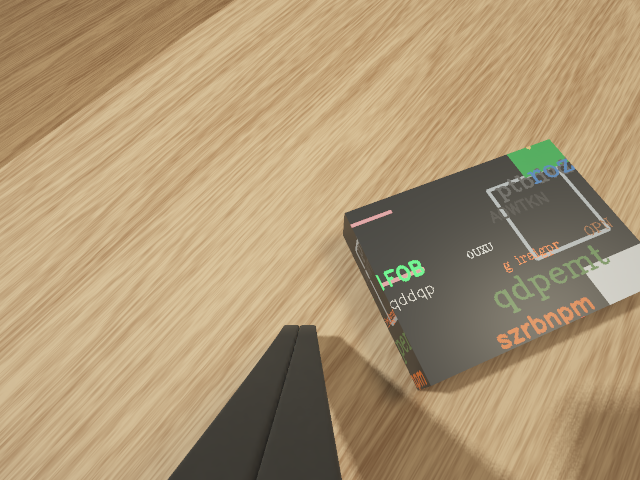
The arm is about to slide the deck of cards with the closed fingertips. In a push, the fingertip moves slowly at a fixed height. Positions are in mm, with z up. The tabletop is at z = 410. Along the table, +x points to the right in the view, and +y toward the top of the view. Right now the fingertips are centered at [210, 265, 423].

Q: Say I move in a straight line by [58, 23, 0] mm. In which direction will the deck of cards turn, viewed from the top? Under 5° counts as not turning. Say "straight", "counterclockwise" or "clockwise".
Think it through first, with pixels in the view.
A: The push goes from [300, 332] to [457, 269].
In the view, it goes mostly right.
The center of mass is at [489, 253]. Projected to the push's height, it's at [492, 250].
The push's line passes through the center of mass.
Pushing right, through the center of mass, slides it with almost no turn.
Answer: straight

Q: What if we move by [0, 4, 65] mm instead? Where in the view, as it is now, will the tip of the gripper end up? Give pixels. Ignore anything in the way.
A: [276, 240]

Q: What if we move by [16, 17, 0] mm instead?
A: [345, 285]

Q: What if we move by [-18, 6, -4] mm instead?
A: [252, 318]

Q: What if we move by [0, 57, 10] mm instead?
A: [301, 179]

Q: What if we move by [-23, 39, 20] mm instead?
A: [230, 206]

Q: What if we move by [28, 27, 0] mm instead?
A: [376, 260]
